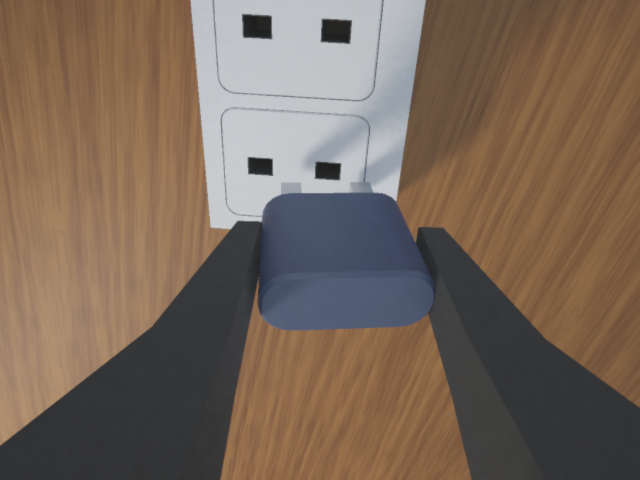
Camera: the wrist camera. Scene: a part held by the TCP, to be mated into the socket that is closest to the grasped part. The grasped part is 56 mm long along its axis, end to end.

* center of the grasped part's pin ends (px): (325, 187)
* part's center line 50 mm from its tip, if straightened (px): (312, 276)
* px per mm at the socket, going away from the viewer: 2.9
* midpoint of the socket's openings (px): (294, 168)
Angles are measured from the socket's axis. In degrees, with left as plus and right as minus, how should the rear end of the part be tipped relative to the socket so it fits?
+9°
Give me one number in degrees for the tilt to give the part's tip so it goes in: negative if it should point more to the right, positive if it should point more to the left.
-9°
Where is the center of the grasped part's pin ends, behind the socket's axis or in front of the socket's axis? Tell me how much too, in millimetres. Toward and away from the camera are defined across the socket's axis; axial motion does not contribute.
behind, 2.3 mm
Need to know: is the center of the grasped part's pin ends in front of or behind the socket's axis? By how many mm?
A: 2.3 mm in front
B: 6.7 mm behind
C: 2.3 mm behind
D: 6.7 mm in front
C
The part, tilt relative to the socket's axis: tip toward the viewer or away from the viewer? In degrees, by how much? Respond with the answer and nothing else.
toward, 1°
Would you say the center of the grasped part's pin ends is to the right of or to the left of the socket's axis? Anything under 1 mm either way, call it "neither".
right
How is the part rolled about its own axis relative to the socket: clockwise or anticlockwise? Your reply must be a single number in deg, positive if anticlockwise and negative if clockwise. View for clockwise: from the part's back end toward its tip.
1
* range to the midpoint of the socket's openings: 14.7 cm
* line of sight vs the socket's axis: 23°
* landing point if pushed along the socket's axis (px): (325, 183)
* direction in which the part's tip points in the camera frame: [-0.08, -0.55, 0.83]
